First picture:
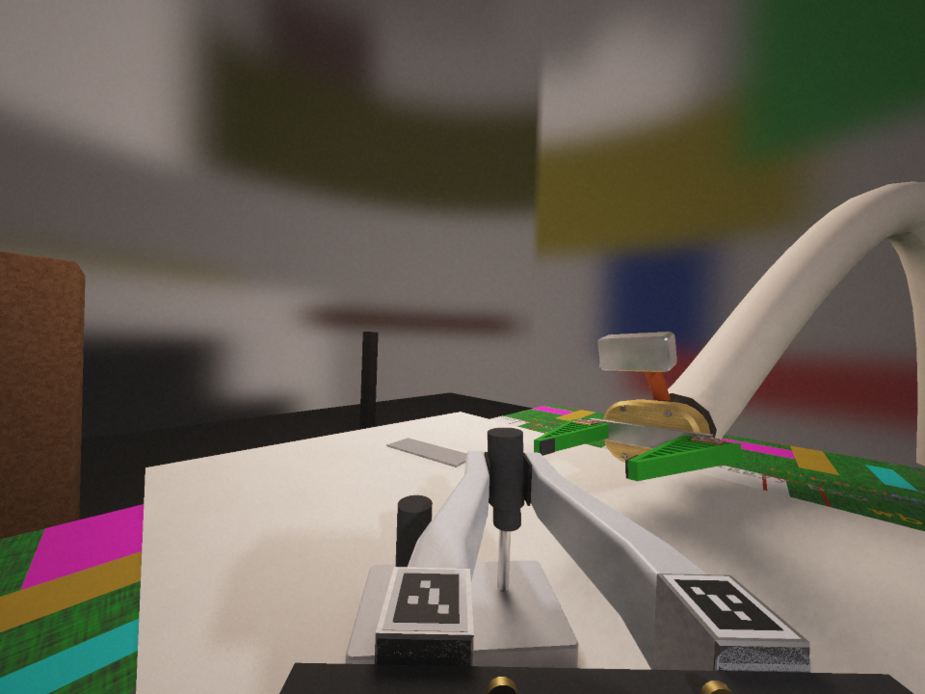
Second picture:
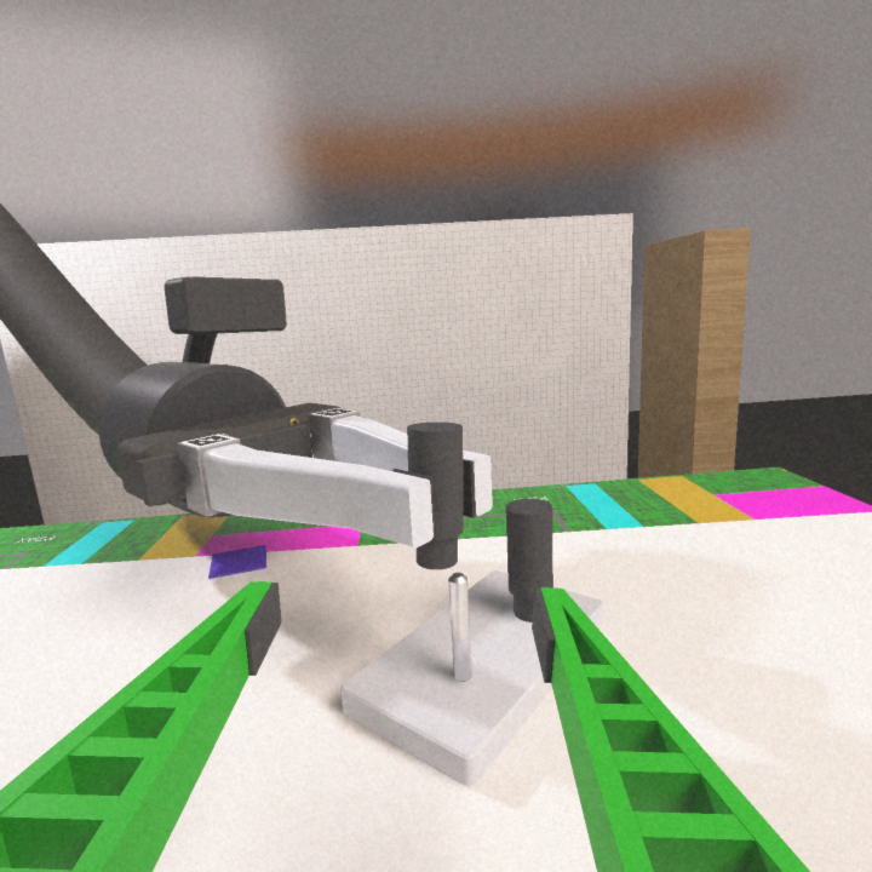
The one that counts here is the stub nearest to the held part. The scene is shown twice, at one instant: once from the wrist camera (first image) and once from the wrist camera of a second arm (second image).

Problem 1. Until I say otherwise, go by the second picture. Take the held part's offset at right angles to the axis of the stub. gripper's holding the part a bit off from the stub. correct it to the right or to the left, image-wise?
to the right

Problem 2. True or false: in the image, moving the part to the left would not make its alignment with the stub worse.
False

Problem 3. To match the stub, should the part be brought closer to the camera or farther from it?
Closer

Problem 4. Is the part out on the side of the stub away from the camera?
Yes

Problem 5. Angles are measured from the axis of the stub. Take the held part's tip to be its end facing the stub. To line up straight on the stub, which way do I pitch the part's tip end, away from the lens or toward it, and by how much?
Away from the lens, 2.5°

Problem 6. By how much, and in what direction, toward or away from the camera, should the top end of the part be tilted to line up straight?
2.5° toward the camera

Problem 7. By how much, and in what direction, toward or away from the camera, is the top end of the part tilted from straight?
2.5° away from the camera

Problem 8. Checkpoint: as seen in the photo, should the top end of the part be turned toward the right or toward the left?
left

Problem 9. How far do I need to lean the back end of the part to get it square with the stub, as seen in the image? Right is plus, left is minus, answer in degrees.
-2.5°

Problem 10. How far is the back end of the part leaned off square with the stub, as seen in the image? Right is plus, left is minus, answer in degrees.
2.5°
